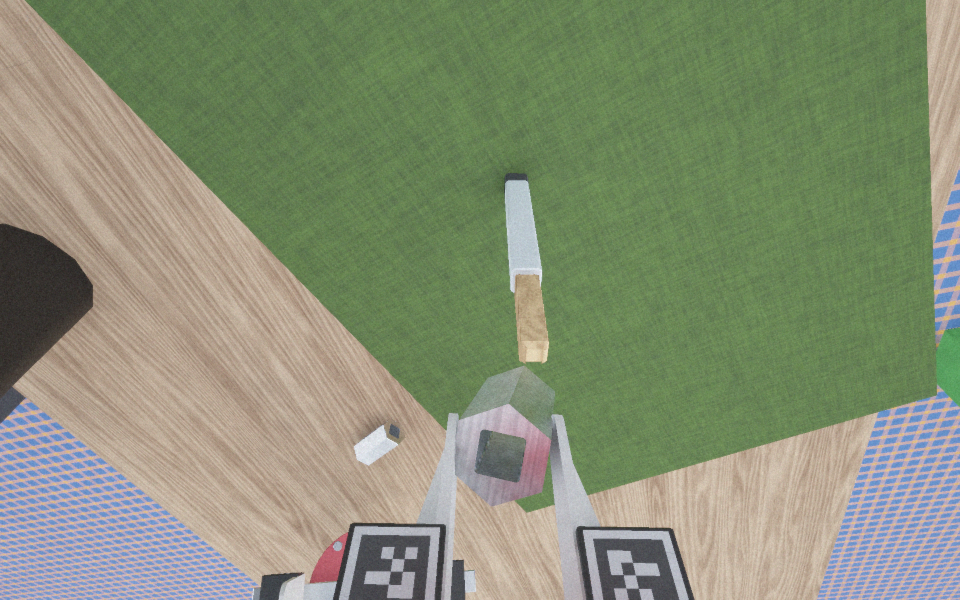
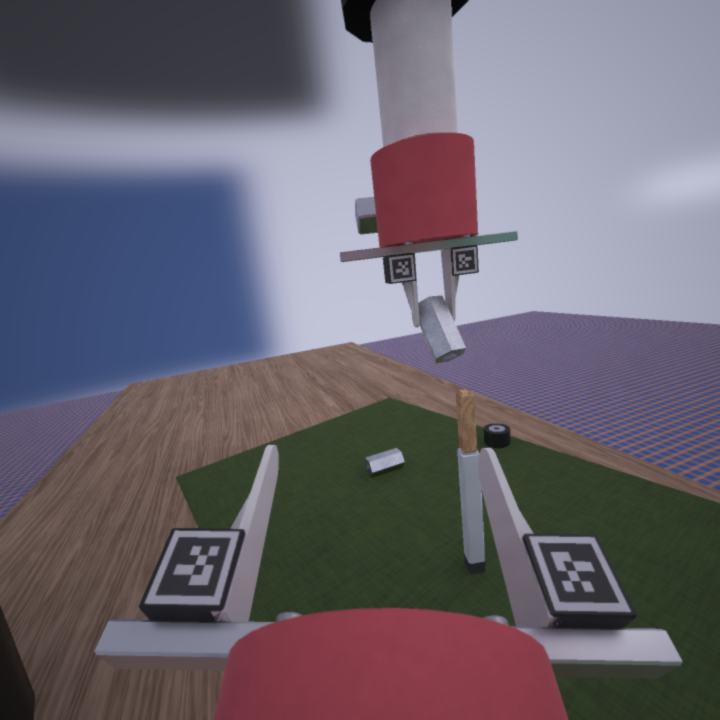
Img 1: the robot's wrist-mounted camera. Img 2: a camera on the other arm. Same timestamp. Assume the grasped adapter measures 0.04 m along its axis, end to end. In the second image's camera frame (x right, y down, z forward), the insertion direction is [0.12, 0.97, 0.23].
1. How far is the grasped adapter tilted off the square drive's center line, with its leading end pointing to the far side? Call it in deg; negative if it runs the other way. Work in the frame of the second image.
-29
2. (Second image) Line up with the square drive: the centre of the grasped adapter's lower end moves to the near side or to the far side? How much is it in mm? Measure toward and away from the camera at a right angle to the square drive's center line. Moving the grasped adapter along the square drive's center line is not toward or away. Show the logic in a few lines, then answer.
The second image: leading end at [450, 356], square drive at [464, 391]
The first image: leading end at [517, 403], square drive at [534, 355]
Let g be the gap along the axis, d the offset away from the second image's camera, and s the offset to the right in the second image
s ≈ -7.6 mm
In the second image it looks 22.8 mm out along the axis: 0.94 g + 0.33 d + 0.01 s = 22.8
In the first image it looks 13.3 mm out along the axis: 0.7 g - 0.64 d + 0.32 s = 13.3
Solving: g = 23.8 mm, d = 1.5 mm
=> 1.5 mm to the near side
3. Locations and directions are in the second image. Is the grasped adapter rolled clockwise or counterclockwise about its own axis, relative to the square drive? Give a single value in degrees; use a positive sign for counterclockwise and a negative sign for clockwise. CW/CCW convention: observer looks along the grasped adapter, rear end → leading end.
-6
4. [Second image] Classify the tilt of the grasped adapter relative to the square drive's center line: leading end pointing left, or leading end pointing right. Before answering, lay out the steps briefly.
Leading end at [450, 356]
30 mm back along its center line: [433, 316]
If it were straight, that would be at [447, 310]
The difference has a component of 15.2 px left
At about 1.57 px/mm, that's 15.2 / 1.57 = 9.7 mm
Its rear end leans asin(9.7 / 30) = 19° that way, so its leading end points right
=> Right
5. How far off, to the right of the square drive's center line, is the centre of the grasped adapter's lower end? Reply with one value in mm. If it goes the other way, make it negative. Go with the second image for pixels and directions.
-7.6
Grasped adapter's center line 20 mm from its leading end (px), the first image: [510, 425]
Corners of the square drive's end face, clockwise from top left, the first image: [523, 346], [546, 347], [544, 364], [521, 363]
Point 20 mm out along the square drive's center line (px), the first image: [539, 401]
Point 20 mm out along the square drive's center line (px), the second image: [462, 361]
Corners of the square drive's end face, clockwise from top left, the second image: [456, 390], [468, 388], [472, 392], [460, 393]
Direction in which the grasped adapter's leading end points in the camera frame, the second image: [0.31, 0.90, -0.32]
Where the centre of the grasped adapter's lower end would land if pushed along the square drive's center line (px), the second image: [452, 390]
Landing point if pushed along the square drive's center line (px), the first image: [514, 347]
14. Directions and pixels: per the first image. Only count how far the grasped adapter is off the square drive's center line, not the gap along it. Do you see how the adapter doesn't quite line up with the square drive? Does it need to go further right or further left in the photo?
It needs to go further right.
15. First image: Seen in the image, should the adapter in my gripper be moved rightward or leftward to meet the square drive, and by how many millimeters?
Rightward, 6.3 mm
